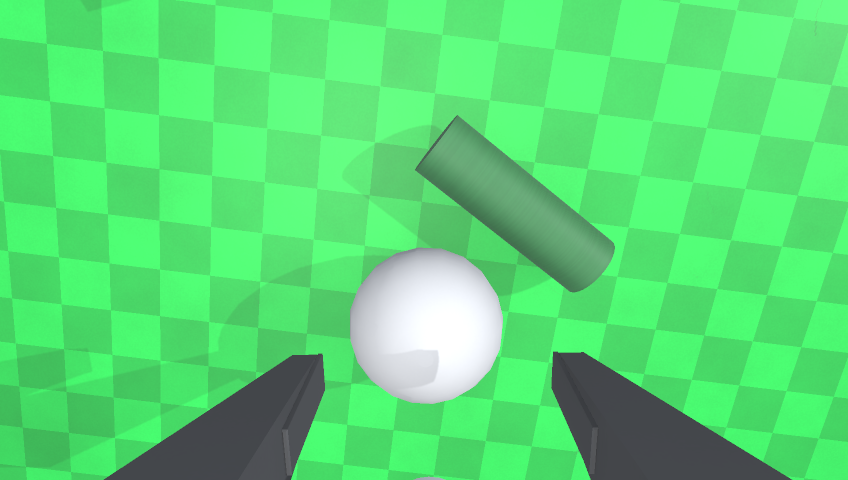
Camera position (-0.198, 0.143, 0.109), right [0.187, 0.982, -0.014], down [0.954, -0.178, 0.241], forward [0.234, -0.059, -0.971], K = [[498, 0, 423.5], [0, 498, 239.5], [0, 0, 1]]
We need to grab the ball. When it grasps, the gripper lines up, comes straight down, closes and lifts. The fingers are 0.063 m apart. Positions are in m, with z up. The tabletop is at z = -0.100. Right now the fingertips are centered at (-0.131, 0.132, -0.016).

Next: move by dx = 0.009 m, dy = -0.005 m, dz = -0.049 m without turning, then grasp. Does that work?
Yes.
